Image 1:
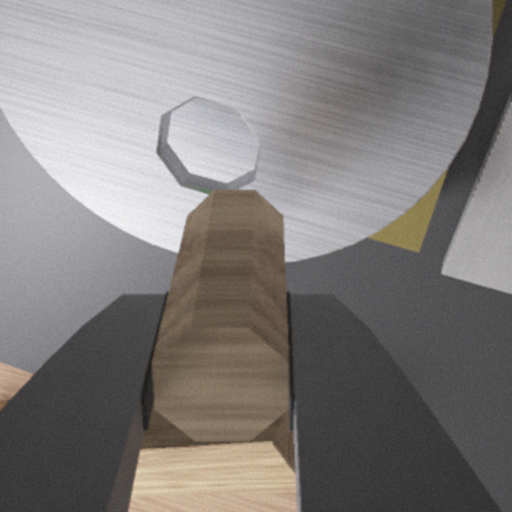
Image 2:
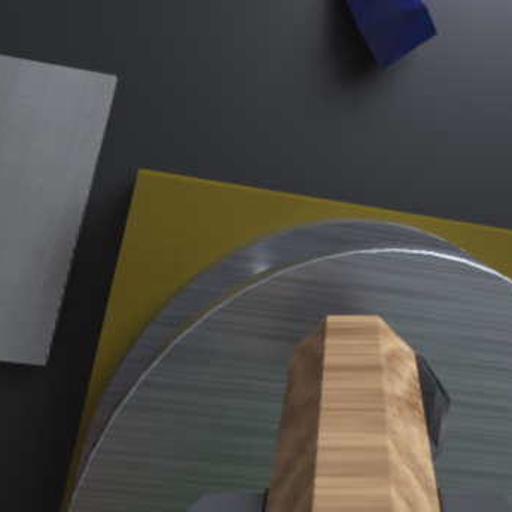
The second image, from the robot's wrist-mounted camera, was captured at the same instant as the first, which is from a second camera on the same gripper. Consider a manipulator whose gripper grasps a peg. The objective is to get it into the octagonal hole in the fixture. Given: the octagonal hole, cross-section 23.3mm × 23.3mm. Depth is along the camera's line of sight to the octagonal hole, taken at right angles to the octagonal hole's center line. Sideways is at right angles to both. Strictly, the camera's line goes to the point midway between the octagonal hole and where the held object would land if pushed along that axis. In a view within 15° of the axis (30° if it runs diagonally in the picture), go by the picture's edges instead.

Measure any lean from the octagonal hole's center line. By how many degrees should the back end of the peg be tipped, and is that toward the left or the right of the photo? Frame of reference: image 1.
8°, toward the left.
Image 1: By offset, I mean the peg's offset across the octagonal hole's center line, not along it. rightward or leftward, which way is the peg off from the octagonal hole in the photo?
rightward
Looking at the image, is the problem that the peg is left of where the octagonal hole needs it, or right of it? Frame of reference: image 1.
It's right of it.
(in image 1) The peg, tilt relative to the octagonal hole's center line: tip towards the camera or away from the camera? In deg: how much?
away, 13°
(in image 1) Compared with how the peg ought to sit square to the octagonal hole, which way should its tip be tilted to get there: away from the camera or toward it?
Toward it
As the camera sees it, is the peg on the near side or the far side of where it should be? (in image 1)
the far side
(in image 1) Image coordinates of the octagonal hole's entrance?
(208, 148)
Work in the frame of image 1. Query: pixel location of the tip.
(235, 233)
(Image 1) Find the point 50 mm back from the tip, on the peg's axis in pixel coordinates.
(223, 357)
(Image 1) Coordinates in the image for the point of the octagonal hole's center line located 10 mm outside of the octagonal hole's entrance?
(195, 167)
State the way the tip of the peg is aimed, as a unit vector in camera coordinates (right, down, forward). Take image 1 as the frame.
[0.00, -0.37, 0.93]
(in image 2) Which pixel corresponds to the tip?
(352, 377)
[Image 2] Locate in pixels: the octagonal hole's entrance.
(387, 419)
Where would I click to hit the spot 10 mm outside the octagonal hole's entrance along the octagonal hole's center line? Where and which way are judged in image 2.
(401, 443)
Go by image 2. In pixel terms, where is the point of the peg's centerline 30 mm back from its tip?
(352, 491)
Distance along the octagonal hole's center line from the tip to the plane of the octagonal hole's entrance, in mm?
14.0 mm
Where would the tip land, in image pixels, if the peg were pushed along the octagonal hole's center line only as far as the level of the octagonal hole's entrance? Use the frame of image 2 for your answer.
(336, 349)
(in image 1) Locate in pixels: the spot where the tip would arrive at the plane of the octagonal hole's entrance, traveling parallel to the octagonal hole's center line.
(250, 203)
